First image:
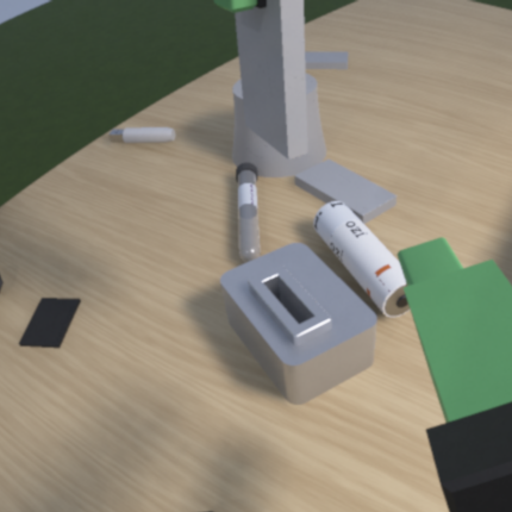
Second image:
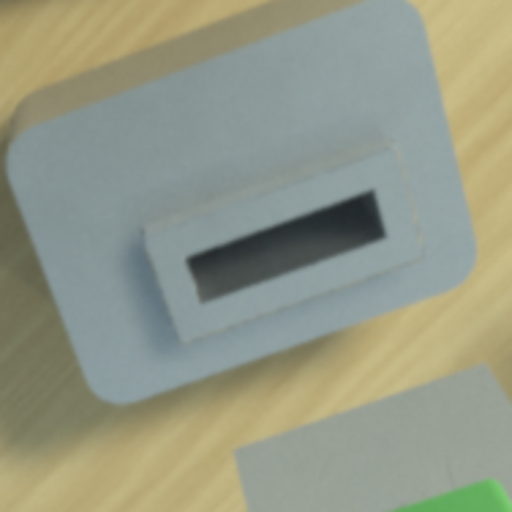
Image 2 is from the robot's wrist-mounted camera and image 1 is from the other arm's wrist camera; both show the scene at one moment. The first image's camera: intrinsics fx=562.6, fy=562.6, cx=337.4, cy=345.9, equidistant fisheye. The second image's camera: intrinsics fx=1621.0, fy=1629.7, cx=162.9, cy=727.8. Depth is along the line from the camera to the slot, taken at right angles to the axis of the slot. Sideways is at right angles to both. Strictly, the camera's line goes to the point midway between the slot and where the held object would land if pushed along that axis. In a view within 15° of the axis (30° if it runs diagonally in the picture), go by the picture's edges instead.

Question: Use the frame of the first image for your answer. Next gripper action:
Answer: It's lined up and straight, so push it straight in.
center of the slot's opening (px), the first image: [287, 298]
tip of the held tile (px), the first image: [275, 139]
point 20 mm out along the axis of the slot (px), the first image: [284, 260]
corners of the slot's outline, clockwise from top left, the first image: [262, 281], [277, 274], [315, 315], [299, 323]
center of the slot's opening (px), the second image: [285, 248]
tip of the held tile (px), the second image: [365, 433]
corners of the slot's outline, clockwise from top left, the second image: [184, 258], [373, 190], [386, 238], [200, 305]
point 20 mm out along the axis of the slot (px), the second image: [303, 290]
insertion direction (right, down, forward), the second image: [-0.06, -0.53, 0.85]
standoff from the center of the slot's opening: 71.8 mm
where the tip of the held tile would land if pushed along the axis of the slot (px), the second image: [286, 248]
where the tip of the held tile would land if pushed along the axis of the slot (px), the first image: [288, 298]
